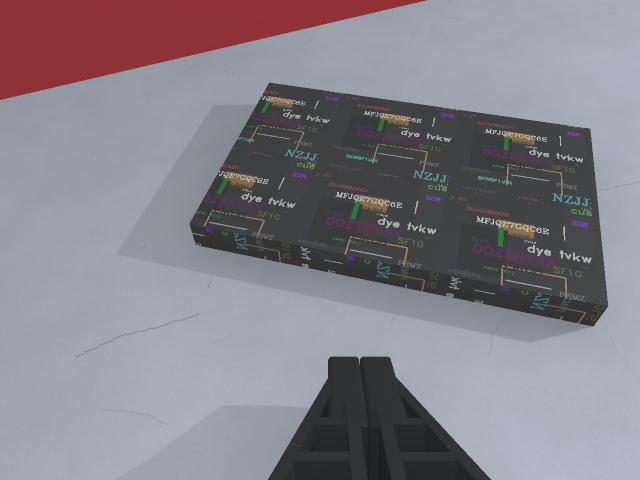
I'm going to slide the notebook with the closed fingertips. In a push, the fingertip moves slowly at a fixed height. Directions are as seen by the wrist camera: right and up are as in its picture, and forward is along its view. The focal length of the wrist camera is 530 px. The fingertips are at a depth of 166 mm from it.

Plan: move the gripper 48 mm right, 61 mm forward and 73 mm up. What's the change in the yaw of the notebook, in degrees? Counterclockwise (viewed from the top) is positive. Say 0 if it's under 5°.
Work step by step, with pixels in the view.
The push goes from (359, 383) to (460, 174).
In the view, it goes mostly up.
The center of mass is at (403, 183).
The push's line passes right of the center of mass.
Pushing up, right of the center of mass, turns it counterclockwise.
Answer: 29

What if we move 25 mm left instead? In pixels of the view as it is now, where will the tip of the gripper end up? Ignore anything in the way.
(278, 383)

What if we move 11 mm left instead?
(324, 383)

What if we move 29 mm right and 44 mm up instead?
(451, 242)

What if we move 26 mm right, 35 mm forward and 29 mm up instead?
(421, 281)
